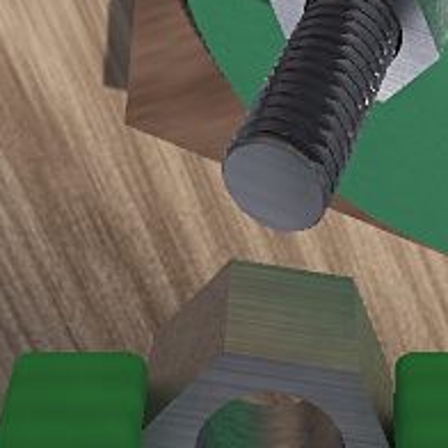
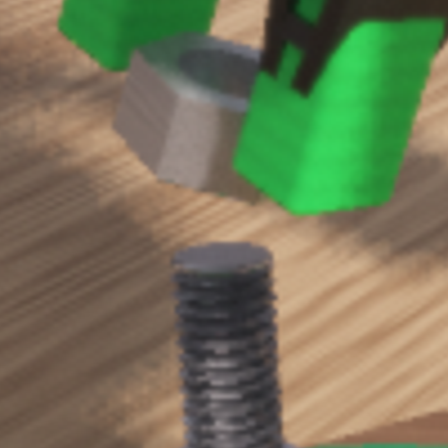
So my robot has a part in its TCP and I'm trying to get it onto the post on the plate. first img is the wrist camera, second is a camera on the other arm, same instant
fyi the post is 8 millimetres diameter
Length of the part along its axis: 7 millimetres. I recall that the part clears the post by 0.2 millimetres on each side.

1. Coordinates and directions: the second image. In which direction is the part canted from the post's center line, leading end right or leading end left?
left

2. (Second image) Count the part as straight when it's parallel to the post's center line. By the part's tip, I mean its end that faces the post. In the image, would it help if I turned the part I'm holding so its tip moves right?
Yes

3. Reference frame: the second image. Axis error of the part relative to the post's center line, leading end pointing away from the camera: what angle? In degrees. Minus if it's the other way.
12.4

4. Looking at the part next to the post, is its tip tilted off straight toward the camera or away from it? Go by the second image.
Its tip is tilted off away from the camera.

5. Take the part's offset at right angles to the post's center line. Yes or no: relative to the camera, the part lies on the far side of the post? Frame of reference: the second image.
No

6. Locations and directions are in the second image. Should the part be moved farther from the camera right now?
Yes

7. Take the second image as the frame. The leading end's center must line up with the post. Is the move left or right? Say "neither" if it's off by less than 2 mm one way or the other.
neither
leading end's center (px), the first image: (273, 350)
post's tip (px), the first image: (272, 188)
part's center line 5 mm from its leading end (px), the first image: (270, 424)
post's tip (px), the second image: (222, 254)
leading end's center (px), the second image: (210, 157)
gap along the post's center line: 8.6 mm
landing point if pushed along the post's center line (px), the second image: (217, 271)
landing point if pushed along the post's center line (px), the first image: (320, 239)
